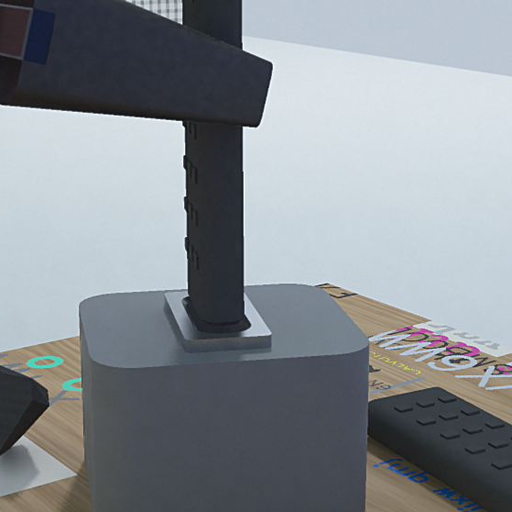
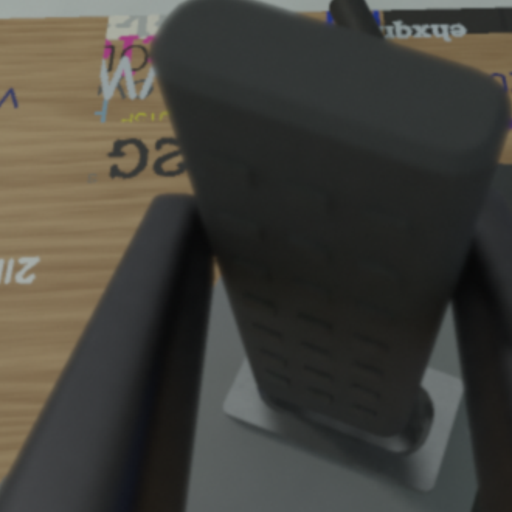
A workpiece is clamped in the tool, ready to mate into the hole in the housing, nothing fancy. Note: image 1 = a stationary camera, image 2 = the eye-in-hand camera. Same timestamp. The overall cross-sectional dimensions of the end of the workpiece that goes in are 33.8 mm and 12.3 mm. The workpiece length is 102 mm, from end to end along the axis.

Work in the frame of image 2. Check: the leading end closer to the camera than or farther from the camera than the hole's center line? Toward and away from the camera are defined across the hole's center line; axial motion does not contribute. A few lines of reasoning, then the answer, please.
Image 2: leading end at (332, 388), hole at (345, 395)
Image 1: leading end at (215, 308), hole at (215, 312)
Let g be the gap along the axis, d the offset away from image 2's camera, and s the offset to the right in image 2
s ≈ -2.6 mm
In image 2 it looks 1.5 mm out along the axis: 0.27 g + 0.96 d + 0.03 s = 1.5
In image 1 it looks 1.1 mm out along the axis: 0.95 g + 0.15 d - 0.26 s = 1.1
Solving: g = 0.2 mm, d = 1.6 mm
=> farther
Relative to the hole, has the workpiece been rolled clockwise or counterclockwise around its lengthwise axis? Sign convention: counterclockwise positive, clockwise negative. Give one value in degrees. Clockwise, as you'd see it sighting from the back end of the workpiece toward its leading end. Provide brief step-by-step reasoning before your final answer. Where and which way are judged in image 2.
Across its leading end, its midline runs from (264, 362) to (403, 414)
Matched to the hole, that would run from (264, 362) to (403, 414)
So it's rolled about 0°
=> 0
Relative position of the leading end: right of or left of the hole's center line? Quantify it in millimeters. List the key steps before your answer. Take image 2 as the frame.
Leading end at (332, 388), hole at (345, 395)
Gap along the axis ≈ 0.2 mm
Pushed straight in, it lands at (332, 388)
Its miss has a component of 12.5 px left
Scale that way ≈ 4.83 px/mm
Offset = 12.5 / 4.83 = 2.6 mm
=> 2.6 mm left
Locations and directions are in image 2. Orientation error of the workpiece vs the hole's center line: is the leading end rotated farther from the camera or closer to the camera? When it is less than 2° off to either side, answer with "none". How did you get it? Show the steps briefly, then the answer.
Leading end at (332, 388)
50 mm back along its center line: (331, 293)
If it were straight, that would be at (331, 291)
The difference has a component of 2.0 px closer to the camera
At about 6.2 px/mm, that's 2.0 / 6.2 = 0.3 mm
Its back end leans asin(0.3 / 50) = 0° that way
=> none
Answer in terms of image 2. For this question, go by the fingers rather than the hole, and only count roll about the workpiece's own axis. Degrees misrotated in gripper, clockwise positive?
+23°
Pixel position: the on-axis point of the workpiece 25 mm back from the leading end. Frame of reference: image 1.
(214, 223)
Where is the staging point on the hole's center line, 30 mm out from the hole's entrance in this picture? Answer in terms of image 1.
(214, 209)
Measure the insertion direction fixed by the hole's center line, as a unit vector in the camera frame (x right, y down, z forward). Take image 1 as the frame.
[0.01, 0.96, 0.27]
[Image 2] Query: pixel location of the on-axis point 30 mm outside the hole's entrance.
(347, 347)
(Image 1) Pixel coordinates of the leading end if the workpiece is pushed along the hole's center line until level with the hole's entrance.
(215, 309)
